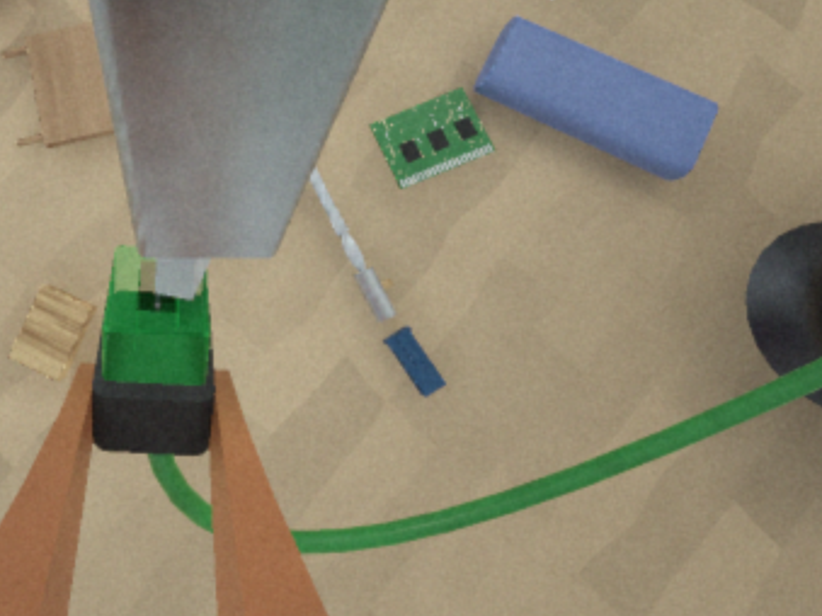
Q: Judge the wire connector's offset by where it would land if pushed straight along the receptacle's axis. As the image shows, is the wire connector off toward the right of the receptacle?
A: Yes
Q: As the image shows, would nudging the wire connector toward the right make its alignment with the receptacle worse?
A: Yes
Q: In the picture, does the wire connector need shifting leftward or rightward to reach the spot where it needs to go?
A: It needs shifting leftward.
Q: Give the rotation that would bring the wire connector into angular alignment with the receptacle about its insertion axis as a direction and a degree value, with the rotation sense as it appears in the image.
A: anticlockwise 16 deg
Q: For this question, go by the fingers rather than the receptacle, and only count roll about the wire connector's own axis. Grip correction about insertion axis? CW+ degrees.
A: -22°
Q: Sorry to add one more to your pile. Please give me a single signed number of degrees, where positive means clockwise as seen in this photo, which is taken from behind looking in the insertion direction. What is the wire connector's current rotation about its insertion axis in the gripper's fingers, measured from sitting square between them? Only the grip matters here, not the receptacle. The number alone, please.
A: 22
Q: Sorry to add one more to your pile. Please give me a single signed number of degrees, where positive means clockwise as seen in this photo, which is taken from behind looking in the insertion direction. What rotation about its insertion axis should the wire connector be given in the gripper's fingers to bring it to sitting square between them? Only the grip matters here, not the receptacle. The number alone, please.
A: -22
